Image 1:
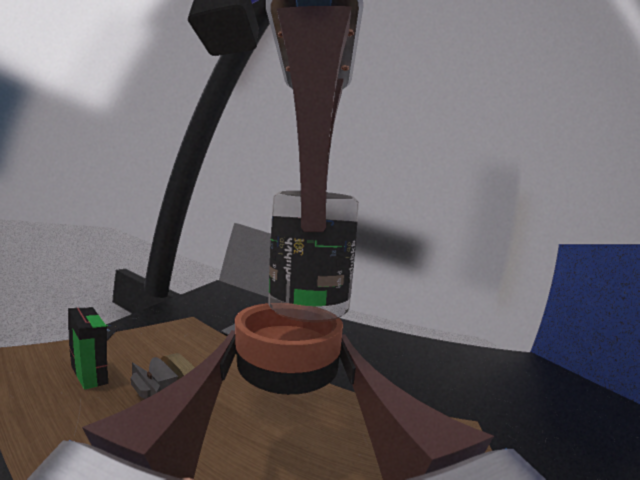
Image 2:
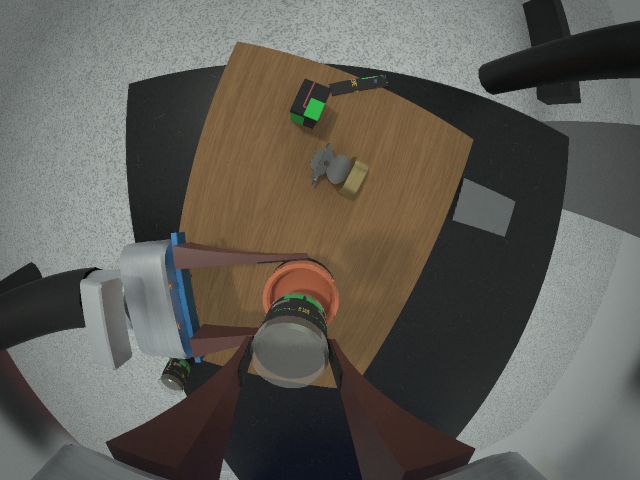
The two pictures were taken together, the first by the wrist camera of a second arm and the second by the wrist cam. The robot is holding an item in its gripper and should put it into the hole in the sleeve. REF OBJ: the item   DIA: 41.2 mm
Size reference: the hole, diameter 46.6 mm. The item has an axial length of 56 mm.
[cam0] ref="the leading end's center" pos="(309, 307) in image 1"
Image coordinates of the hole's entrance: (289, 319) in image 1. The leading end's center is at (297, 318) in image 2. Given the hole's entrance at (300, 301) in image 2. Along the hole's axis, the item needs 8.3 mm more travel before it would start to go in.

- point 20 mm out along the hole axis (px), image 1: (290, 283)
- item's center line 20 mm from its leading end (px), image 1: (311, 269)
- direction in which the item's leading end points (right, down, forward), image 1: [-0.07, 0.99, 0.09]
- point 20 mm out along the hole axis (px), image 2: (299, 311)
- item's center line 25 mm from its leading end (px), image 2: (293, 333)
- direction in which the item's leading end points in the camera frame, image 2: [-0.01, -0.09, 1.00]
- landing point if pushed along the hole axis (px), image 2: (297, 313)
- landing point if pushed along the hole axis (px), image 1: (308, 322)
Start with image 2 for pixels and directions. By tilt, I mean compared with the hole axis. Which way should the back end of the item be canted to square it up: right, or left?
It should be canted right.
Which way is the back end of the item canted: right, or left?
It's canted left.
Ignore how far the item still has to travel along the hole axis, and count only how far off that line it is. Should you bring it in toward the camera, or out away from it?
In toward the camera
